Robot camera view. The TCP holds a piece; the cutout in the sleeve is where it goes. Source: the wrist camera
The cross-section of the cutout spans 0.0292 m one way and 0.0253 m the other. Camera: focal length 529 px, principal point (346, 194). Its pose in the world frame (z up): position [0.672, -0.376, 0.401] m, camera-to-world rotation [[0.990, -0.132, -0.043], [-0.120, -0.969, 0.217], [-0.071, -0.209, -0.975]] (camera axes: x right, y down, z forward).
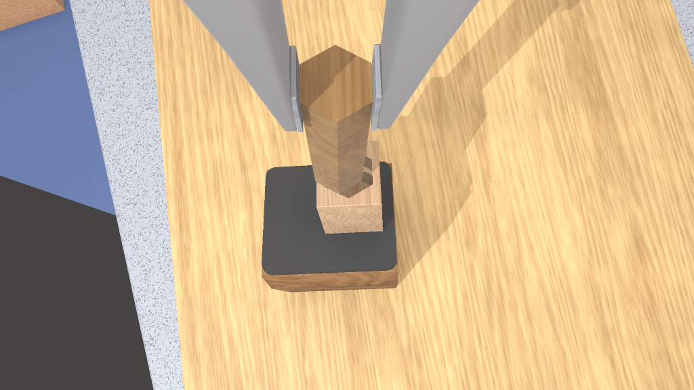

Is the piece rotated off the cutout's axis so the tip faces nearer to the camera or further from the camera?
Further

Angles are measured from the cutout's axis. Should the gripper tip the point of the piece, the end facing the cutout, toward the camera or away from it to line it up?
Toward the camera

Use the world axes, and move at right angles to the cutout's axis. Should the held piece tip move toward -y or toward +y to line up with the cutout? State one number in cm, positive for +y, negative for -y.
+0.2

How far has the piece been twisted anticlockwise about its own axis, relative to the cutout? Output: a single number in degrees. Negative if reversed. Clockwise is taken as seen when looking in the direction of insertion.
0

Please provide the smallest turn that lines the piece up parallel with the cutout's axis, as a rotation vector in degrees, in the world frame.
[-11, -4, 1]

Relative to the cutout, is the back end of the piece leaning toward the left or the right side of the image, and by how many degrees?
Toward the right side, 3 degrees

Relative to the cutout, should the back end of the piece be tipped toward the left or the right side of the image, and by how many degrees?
Toward the left side, 3 degrees

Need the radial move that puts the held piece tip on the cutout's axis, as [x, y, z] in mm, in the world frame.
[4.5, 2.0, -0.5]

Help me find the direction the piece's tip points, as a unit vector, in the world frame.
[-0.08, -0.01, -1.00]

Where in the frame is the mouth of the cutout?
(348, 172)

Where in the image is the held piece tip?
(338, 168)

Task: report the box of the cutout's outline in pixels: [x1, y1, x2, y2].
[324, 149, 372, 197]

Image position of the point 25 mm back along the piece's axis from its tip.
(337, 153)

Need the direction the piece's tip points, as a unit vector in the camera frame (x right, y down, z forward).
[-0.01, 0.23, 0.97]

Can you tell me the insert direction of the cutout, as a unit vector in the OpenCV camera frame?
[0.08, 0.41, 0.91]

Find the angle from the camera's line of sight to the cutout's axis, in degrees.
27

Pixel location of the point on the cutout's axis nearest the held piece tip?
(346, 163)

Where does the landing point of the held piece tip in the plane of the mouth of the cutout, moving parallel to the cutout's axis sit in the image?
(340, 177)
